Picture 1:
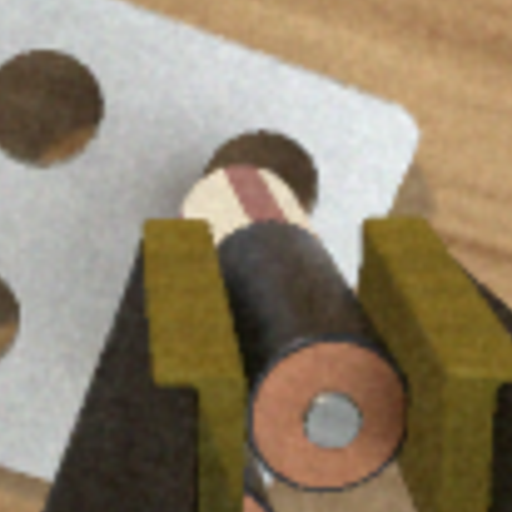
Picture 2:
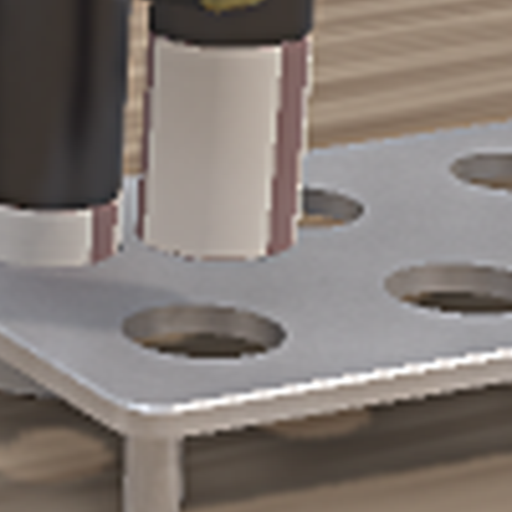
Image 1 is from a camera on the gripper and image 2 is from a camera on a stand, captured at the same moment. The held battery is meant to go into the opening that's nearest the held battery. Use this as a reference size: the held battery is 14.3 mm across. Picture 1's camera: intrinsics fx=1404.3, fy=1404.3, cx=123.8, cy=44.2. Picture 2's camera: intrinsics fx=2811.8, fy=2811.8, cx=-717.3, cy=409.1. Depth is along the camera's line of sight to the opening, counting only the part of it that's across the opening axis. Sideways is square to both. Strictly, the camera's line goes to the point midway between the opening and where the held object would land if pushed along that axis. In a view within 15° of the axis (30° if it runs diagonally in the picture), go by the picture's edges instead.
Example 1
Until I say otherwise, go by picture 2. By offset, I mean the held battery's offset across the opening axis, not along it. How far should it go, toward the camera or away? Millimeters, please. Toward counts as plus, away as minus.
+4 mm

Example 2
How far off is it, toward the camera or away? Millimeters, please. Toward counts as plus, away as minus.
-4 mm
